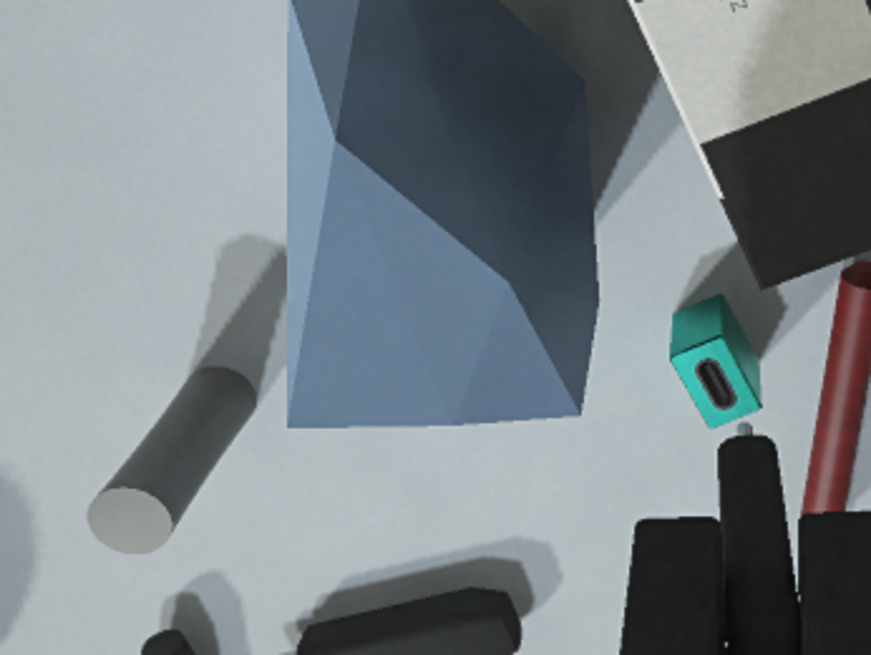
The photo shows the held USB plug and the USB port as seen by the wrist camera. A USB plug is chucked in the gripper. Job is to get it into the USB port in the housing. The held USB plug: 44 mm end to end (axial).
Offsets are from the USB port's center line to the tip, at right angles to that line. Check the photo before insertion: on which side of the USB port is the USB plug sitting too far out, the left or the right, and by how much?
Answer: The right, 4 mm

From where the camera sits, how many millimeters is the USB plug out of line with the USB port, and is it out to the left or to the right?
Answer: 4 mm, to the right

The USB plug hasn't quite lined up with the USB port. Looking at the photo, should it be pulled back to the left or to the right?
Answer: It should be pulled back to the left.

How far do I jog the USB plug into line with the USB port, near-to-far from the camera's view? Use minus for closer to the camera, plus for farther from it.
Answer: -3 mm

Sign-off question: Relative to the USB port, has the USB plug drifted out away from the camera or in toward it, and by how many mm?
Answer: Out away from the camera, 3 mm

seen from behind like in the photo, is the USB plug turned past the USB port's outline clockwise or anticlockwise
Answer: clockwise

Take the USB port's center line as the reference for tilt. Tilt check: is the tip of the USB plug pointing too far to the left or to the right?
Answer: left
